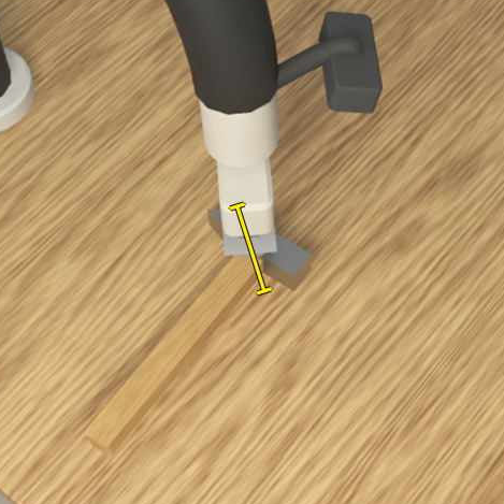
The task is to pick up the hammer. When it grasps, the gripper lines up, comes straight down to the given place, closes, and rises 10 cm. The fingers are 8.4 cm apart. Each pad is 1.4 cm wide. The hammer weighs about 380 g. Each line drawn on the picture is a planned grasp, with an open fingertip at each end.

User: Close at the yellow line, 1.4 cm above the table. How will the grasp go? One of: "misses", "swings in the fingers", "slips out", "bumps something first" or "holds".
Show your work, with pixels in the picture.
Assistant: Open fingertips: (237, 206) and (264, 291)
Way in: clear.
The fingers overlap it by 1.0 cm from their tips.
They meet a corner or a slope.
That's too steep for friction to hold.
Answer: slips out
